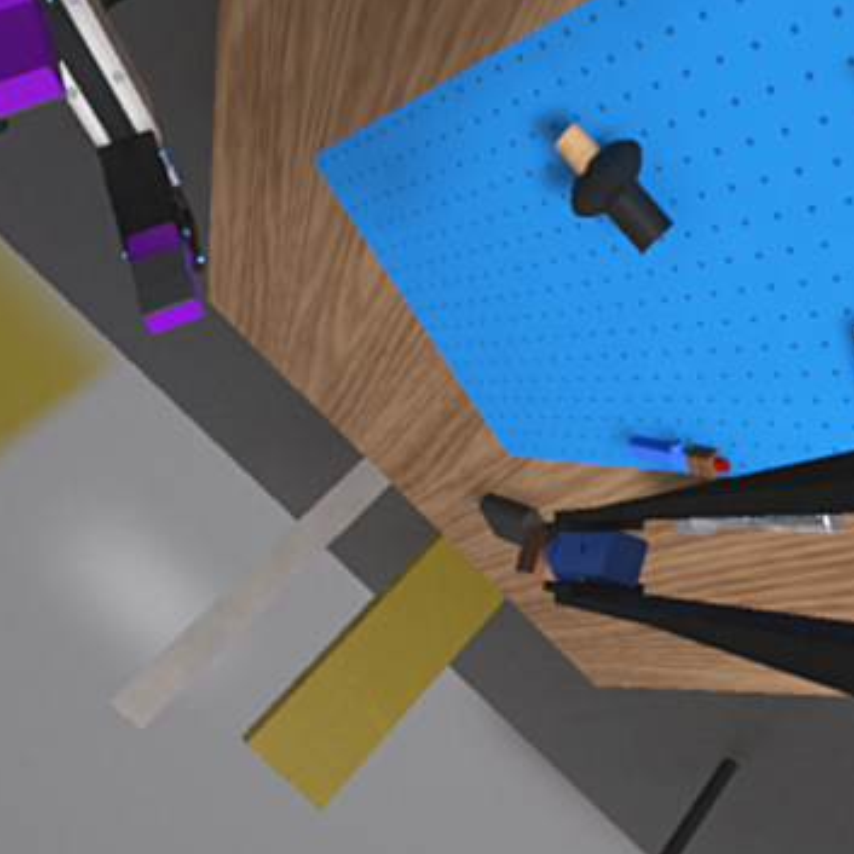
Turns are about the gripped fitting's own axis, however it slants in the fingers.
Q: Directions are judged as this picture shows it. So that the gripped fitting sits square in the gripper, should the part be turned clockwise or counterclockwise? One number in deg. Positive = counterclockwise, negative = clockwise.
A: 18
